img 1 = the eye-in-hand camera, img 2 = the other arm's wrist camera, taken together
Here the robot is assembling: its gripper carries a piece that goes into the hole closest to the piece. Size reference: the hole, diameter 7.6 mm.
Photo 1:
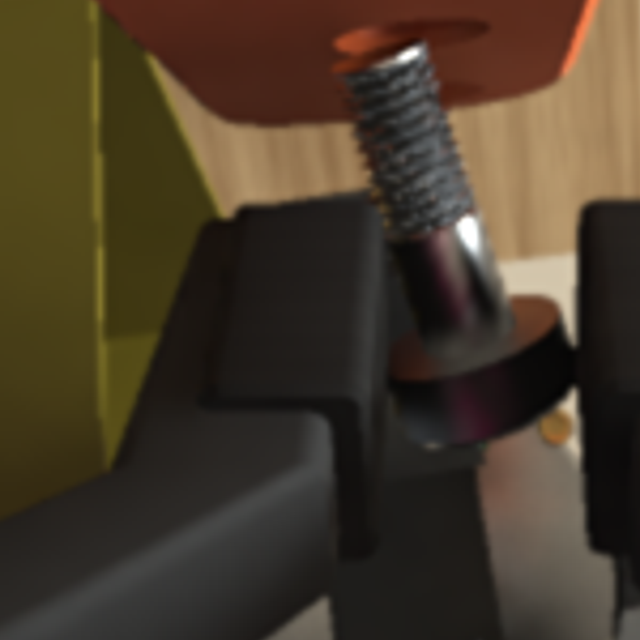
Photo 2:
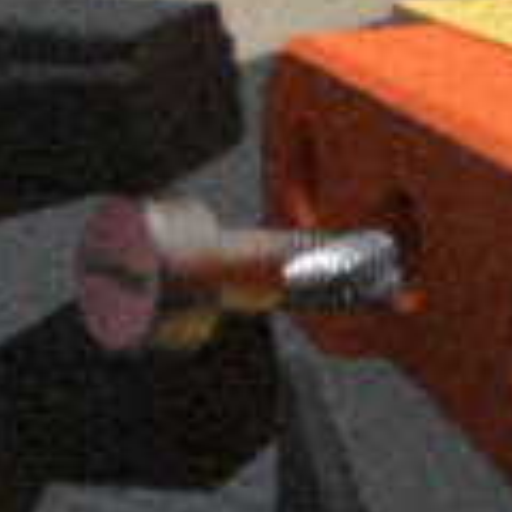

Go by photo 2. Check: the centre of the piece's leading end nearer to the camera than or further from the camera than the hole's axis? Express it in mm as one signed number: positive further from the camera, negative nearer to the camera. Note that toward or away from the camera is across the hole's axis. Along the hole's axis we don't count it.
3
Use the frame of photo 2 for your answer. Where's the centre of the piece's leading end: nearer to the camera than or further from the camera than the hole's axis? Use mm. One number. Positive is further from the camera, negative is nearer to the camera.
3
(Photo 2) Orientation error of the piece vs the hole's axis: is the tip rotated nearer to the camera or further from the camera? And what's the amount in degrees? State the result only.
22.4 degrees further
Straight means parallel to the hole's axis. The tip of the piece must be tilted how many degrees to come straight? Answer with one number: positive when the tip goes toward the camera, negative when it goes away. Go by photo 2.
+22.4°
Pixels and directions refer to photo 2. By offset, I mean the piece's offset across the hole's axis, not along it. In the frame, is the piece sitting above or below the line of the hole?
Below
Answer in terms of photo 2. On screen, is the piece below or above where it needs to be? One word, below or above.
below
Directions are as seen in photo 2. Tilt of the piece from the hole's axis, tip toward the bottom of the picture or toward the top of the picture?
down
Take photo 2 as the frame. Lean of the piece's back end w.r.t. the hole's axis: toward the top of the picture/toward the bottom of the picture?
up
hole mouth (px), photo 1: (412, 36)
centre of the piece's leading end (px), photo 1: (377, 54)
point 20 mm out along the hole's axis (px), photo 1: (452, 377)
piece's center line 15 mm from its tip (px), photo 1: (455, 291)
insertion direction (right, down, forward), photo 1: [-0.12, -0.98, 0.16]
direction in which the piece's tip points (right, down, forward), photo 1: [-0.29, -0.94, -0.20]
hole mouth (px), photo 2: (400, 247)
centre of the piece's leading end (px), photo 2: (374, 270)
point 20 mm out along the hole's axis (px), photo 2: (129, 275)
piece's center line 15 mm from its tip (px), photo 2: (209, 271)
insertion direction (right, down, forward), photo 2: [0.98, -0.09, 0.17]
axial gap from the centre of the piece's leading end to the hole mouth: 1 mm
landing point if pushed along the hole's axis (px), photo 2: (390, 268)
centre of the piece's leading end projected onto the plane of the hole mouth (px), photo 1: (374, 34)
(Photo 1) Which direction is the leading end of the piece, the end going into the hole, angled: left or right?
left
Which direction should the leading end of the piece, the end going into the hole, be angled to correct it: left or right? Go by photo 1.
right
